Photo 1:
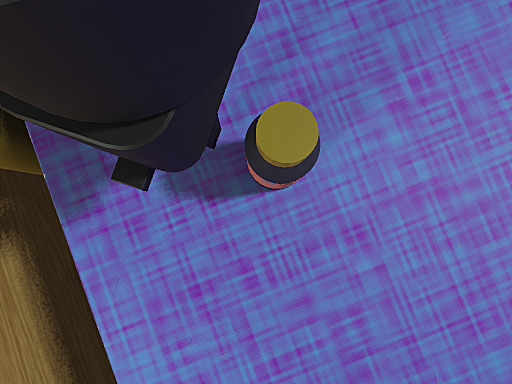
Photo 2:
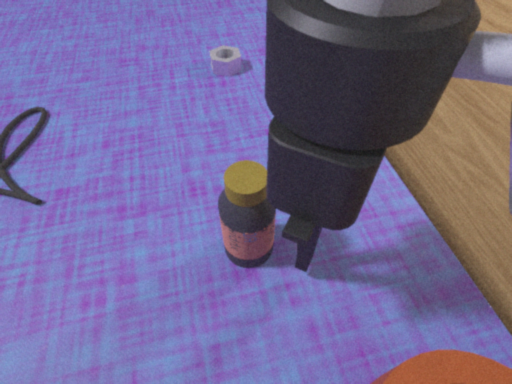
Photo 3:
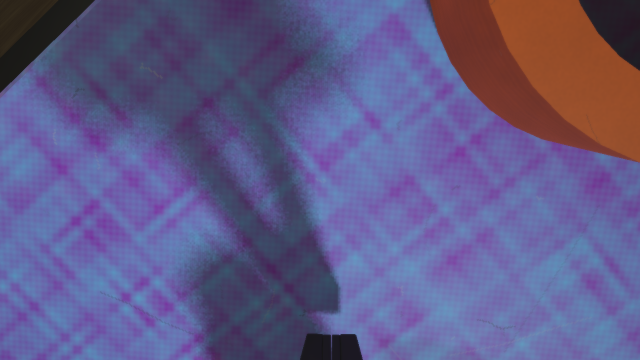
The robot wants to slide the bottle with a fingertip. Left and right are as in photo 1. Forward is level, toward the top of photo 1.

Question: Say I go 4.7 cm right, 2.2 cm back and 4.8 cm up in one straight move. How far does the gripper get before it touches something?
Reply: About 3.1 cm
